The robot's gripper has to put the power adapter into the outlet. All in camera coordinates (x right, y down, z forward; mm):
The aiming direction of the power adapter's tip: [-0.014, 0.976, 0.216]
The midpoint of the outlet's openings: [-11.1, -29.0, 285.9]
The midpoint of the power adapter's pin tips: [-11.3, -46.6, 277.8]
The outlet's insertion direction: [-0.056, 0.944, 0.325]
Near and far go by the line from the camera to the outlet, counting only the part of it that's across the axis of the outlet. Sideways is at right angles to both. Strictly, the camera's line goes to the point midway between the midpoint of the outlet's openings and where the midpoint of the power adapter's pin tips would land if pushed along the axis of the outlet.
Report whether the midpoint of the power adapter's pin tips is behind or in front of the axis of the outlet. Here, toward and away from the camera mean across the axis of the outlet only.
In front
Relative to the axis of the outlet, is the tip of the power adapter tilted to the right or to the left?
Right
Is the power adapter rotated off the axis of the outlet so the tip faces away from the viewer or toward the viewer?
Toward
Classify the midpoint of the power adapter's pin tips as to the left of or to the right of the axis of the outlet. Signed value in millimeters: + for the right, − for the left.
-1
